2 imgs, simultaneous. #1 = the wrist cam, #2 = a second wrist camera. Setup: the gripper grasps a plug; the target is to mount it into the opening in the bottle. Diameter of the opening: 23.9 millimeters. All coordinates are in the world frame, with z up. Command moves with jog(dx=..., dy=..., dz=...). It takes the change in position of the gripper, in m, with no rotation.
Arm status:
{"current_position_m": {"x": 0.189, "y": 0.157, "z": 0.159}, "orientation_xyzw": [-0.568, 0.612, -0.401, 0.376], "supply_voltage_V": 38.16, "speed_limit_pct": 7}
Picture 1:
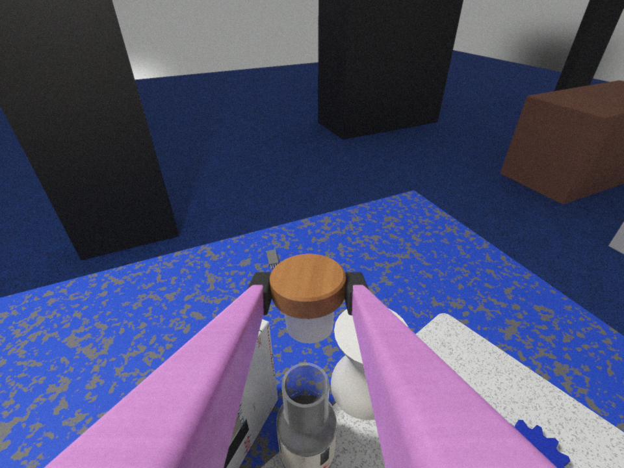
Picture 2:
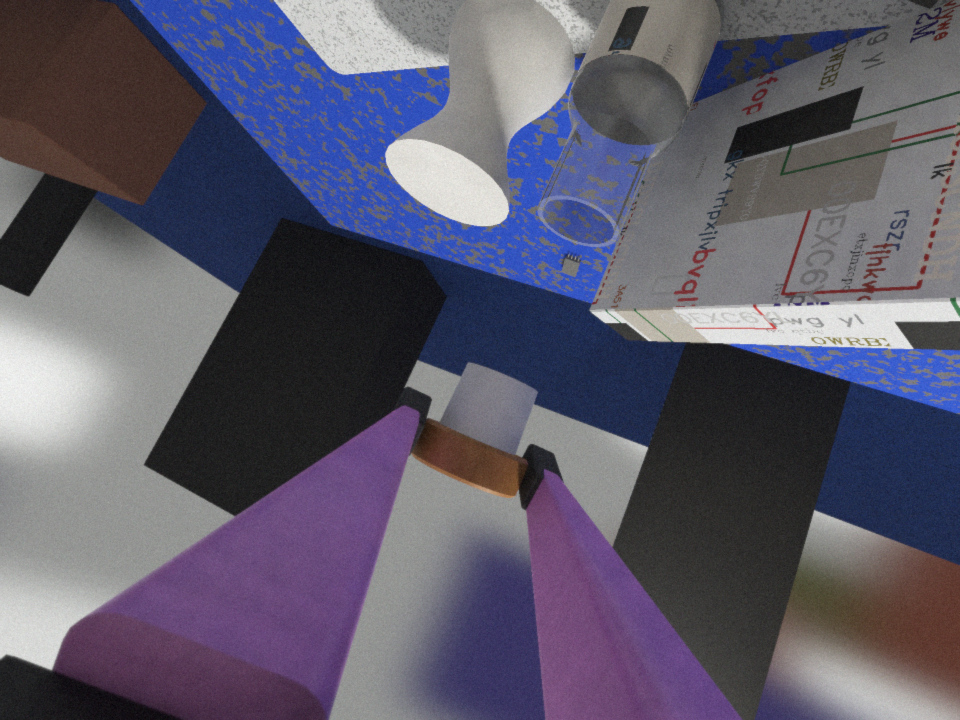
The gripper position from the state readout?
{"x": 0.189, "y": 0.157, "z": 0.159}
